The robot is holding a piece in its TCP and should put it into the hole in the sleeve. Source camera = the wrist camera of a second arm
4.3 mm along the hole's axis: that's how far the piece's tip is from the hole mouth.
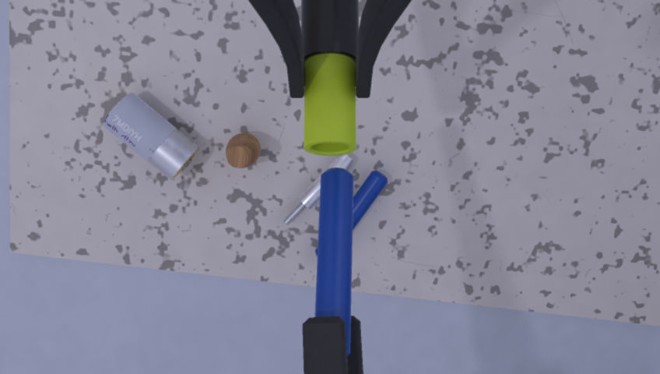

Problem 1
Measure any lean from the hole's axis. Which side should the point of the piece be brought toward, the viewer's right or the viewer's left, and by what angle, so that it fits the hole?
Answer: The viewer's left, 2°
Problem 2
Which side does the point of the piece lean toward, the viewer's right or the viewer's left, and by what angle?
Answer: The viewer's right, 2°
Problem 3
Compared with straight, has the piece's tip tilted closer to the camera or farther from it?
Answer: Farther from the camera.
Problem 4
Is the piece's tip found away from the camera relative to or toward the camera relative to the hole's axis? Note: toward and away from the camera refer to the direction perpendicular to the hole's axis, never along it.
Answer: away
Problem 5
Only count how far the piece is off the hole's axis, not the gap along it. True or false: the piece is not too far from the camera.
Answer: False
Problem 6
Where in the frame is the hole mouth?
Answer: (329, 148)
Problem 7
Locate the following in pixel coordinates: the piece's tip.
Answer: (337, 171)
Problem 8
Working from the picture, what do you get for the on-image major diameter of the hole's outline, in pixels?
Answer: 38 px
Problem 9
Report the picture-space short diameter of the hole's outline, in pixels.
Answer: 11 px
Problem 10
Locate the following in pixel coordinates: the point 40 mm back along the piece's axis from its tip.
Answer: (334, 279)
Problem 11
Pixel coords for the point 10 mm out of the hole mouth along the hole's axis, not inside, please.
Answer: (329, 177)
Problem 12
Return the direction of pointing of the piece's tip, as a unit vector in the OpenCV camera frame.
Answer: [0.03, -0.94, 0.34]
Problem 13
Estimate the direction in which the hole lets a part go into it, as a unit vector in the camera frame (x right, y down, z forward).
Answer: [0.00, -0.98, 0.21]
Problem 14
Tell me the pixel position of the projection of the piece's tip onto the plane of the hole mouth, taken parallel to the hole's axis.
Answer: (337, 160)
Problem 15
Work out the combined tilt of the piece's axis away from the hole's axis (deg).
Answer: 8 degrees
